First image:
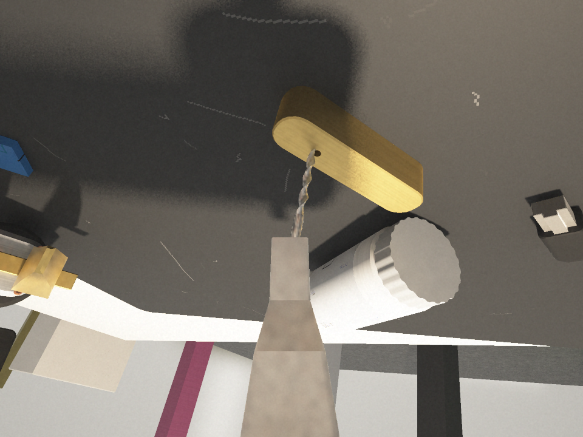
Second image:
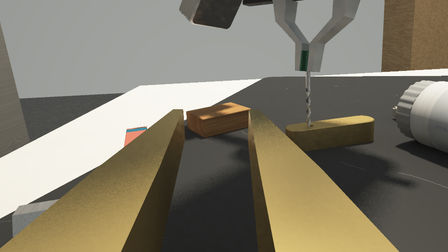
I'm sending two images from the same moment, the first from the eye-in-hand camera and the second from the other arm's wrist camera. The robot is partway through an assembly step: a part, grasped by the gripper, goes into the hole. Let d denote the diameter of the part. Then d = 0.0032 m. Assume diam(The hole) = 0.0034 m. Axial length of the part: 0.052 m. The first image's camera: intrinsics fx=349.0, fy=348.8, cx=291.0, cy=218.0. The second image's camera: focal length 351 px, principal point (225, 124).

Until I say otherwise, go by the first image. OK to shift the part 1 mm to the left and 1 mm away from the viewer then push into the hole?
No. That move goes the wrong way. Move the part 1 mm to the right and 1 mm away from the viewer. Then slide it straight in.
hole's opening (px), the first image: (316, 153)
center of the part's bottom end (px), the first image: (313, 150)
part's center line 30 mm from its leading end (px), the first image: (298, 219)
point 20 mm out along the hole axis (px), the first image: (307, 196)
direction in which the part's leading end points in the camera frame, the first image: [0.19, -0.84, 0.51]
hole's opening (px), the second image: (311, 125)
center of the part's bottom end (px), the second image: (308, 125)
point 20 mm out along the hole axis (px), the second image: (310, 99)
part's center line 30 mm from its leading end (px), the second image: (308, 86)
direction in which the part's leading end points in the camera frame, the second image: [0.08, 0.96, 0.28]
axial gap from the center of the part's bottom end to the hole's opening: 0 mm
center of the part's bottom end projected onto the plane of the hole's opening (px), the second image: (308, 126)
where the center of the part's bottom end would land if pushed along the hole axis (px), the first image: (313, 150)
